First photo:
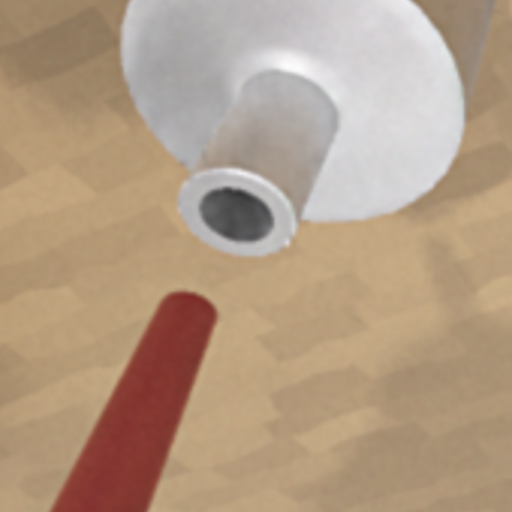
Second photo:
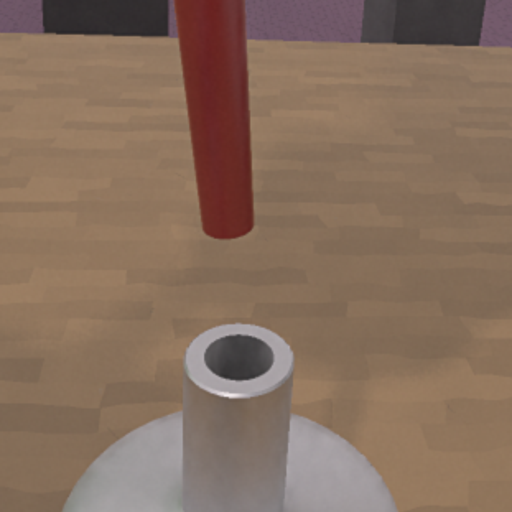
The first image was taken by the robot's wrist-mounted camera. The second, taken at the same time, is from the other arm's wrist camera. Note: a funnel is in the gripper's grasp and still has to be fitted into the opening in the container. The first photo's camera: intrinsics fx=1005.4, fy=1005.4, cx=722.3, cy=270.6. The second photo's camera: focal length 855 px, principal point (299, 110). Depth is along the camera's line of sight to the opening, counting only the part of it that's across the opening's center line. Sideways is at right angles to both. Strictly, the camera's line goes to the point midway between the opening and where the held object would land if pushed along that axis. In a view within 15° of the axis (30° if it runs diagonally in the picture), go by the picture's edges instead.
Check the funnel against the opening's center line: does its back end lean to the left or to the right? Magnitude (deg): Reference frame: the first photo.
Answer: 2° right

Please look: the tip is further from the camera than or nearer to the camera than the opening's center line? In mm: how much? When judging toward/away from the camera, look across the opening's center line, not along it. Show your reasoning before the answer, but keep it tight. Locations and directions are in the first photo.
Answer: The first photo: tip at (188, 312), opening at (236, 215)
The second photo: tip at (228, 224), opening at (239, 356)
Let g be the gap along the axis, d the offset away from the first photo's camera, and s the offset to the right in the first photo
s ≈ 0.1 mm
In the first photo it looks 14.7 mm out along the axis: 0.68 g + 0.74 d = 14.7
In the second photo it looks -2.4 mm across the axis (right is positive): 0.82 d - 0.58 s = -2.4
Solving: g = 24.7 mm, d = -2.9 mm
Final answer: 2.9 mm nearer

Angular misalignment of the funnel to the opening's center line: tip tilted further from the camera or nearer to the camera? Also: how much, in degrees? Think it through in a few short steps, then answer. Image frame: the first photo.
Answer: If it were straight, the funnel would be seen about 48° from end-on
It's seen about 43° from end-on
Its back end leans 48 - 43 = 5° nearer to the camera, so its tip points further from the camera
Final answer: 5° further

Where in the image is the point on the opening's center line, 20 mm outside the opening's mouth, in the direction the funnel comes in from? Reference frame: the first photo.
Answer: (193, 301)

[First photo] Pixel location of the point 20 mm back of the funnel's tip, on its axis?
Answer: (142, 417)

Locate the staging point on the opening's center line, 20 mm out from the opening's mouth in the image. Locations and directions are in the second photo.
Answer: (243, 247)

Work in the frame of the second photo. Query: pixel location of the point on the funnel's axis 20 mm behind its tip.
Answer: (217, 97)

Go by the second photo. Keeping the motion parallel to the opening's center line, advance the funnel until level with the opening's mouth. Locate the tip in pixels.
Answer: (223, 363)

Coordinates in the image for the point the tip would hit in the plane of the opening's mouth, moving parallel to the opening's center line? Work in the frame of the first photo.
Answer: (243, 203)

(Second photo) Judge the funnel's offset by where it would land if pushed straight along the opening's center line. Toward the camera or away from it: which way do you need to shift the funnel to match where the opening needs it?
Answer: Away
